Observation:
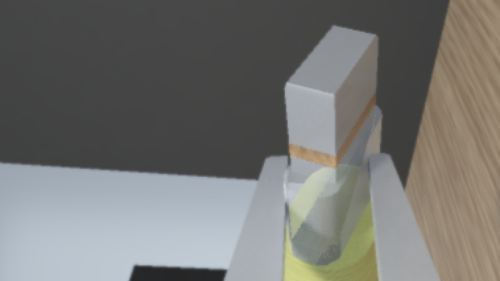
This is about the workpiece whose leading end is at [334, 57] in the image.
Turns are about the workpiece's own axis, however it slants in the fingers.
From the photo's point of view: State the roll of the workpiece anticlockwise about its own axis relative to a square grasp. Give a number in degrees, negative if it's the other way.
-25
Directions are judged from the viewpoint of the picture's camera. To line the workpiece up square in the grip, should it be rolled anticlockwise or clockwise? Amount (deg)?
25° anticlockwise
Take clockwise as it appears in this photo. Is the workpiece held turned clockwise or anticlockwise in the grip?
Clockwise
